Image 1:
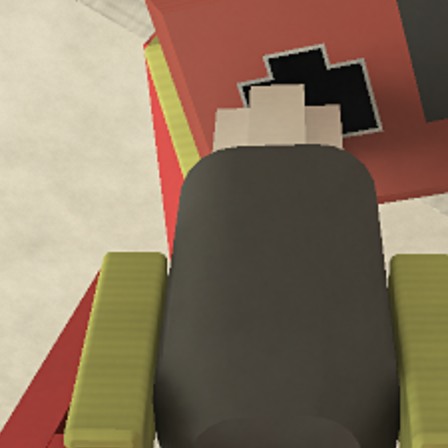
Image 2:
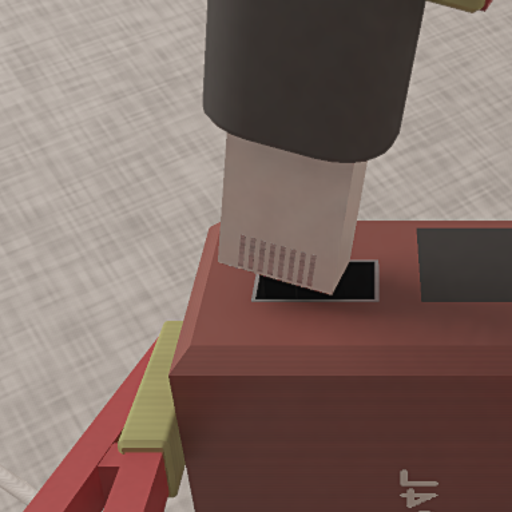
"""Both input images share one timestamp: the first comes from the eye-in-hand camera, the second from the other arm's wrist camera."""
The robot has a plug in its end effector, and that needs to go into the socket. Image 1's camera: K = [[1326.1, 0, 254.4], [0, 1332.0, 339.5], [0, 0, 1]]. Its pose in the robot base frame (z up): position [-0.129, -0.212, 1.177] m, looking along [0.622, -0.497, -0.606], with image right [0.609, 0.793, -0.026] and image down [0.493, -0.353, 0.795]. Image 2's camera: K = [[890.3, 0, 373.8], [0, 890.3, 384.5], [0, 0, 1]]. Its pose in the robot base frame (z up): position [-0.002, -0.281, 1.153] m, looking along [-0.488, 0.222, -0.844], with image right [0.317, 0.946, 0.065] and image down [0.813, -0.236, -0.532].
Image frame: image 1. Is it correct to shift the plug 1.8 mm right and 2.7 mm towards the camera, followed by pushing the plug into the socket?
Not yet. Tilt the plug's rear end 8° left and 5° away from the camera, pivoting on its leading end. Roll it 14° counterclockwise, as seen from its rear end. Then make that move, and push it straight in.
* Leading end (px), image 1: (279, 137)
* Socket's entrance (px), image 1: (309, 106)
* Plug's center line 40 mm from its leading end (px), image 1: (277, 384)
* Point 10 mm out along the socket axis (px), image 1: (293, 157)
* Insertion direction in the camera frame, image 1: [0.18, -0.59, 0.78]
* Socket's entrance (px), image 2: (316, 280)
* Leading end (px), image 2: (284, 263)
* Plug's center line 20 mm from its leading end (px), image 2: (309, 66)
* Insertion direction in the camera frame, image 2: [0.00, 0.76, 0.65]
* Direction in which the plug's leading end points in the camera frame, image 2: [-0.17, 0.75, 0.64]
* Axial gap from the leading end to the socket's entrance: 2.8 mm
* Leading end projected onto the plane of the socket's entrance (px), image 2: (286, 287)
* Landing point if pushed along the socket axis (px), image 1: (284, 124)
